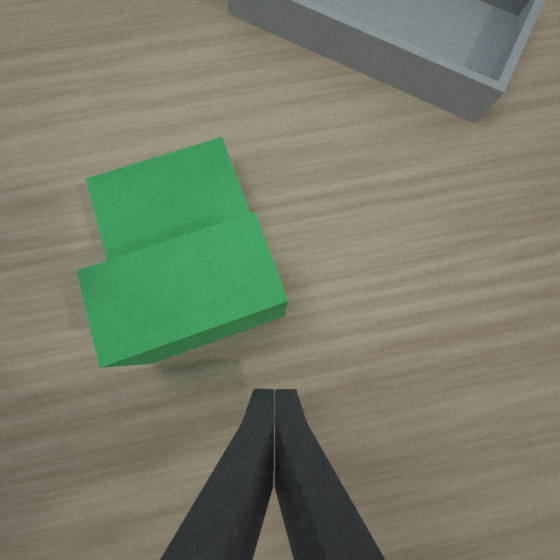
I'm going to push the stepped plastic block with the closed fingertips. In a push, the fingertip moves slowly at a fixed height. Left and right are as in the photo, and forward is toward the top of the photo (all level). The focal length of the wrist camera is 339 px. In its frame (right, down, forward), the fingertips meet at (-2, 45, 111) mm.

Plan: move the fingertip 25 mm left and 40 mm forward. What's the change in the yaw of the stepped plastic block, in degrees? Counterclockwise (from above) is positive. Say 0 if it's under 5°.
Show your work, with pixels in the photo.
The push goes from (274, 419) to (203, 296).
In the photo, it goes mostly up.
The center of mass is at (188, 262). Projected to the push's height, it's at (183, 257).
The push's line passes through the center of mass.
Pushing up, through the center of mass, slides it with almost no turn.
Answer: 0
